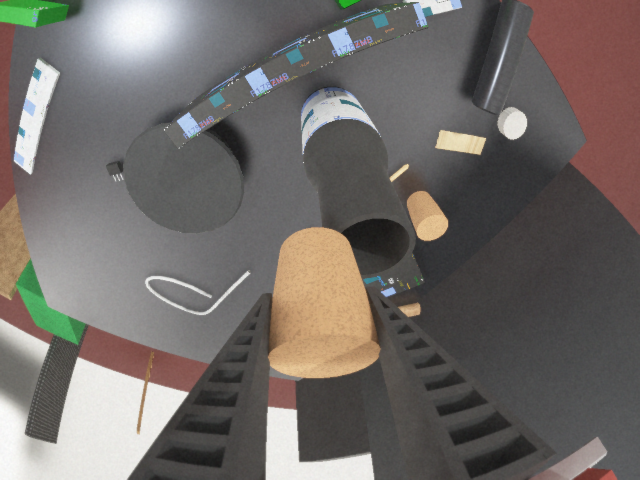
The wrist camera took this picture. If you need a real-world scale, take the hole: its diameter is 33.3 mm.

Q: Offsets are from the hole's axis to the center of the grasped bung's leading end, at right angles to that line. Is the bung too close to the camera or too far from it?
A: Too close
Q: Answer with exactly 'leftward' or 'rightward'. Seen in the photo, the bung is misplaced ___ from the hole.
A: leftward
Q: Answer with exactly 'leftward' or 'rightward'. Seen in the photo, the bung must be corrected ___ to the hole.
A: rightward
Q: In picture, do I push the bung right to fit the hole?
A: Yes
